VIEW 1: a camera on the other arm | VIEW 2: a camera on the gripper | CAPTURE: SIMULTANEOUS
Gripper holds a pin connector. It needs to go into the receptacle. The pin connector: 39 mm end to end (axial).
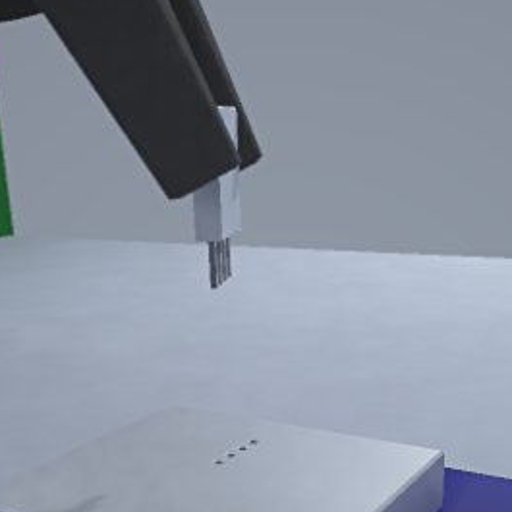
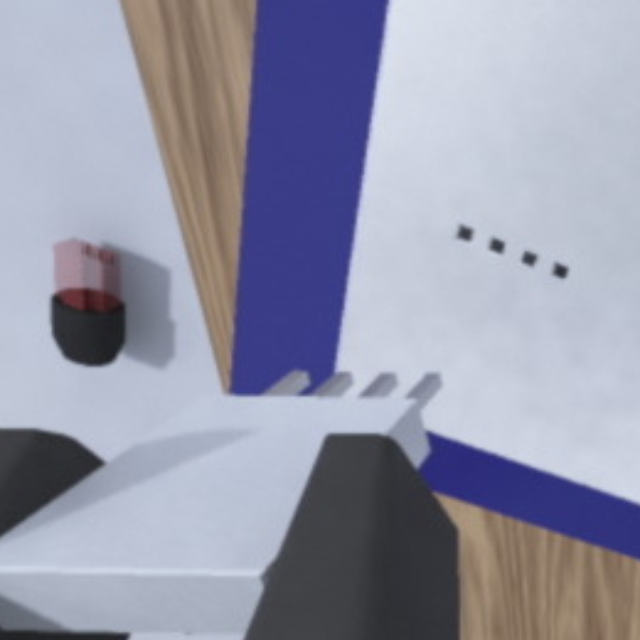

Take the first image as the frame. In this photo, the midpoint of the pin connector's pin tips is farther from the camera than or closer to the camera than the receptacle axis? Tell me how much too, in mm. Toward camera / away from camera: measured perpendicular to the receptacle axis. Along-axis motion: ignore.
farther, 6 mm

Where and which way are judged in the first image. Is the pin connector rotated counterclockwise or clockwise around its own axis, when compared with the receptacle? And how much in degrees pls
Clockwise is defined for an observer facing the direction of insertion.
counterclockwise, 22°

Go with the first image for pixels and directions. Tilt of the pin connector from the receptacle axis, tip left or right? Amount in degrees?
0°

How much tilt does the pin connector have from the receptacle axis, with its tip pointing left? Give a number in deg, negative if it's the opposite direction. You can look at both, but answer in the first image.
0
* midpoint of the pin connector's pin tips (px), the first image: (221, 282)
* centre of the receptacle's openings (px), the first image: (236, 451)
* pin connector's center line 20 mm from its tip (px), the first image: (217, 194)
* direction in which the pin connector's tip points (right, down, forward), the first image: [0.02, 0.94, 0.34]
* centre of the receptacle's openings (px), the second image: (512, 253)
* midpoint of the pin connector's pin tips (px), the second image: (368, 378)
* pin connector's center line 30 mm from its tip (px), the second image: (203, 532)
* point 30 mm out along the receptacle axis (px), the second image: (443, 321)
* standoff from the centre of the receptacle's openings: 41 mm
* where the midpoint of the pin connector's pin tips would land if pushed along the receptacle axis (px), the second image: (482, 271)
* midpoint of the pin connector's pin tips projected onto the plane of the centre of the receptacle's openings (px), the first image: (229, 443)
